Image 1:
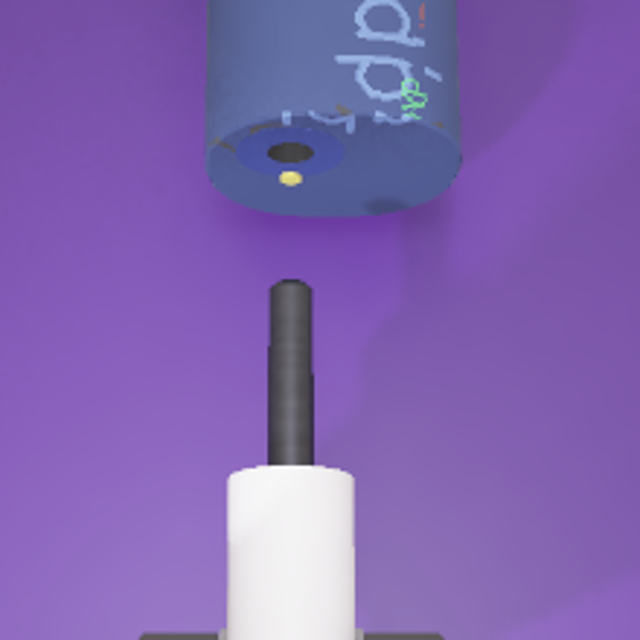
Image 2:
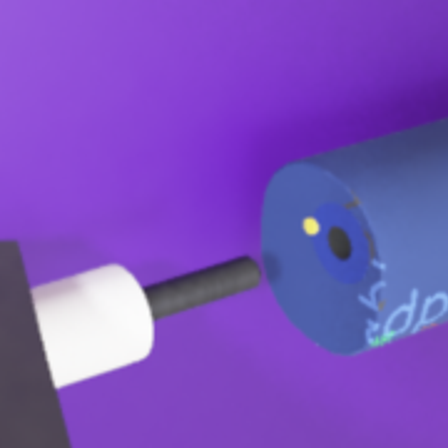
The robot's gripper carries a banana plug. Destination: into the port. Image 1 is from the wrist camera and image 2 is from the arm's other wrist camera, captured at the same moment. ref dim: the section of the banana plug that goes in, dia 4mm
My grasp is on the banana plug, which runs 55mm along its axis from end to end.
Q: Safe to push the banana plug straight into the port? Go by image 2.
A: Yes. It's lined up and straight, so guide it straight in.
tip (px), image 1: [290, 284]
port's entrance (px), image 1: [290, 152]
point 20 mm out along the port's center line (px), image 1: [290, 358]
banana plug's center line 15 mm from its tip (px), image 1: [290, 446]
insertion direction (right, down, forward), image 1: [0.00, -0.97, 0.26]
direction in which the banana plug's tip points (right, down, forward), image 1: [0.00, -0.97, 0.26]
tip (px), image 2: [253, 270]
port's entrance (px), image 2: [339, 243]
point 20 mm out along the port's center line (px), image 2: [204, 285]
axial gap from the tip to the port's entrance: 13 mm
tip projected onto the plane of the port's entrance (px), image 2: [339, 243]
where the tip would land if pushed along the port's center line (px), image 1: [290, 153]

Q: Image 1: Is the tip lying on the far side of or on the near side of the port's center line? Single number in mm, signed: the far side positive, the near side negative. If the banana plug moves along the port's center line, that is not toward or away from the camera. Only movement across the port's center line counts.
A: 0
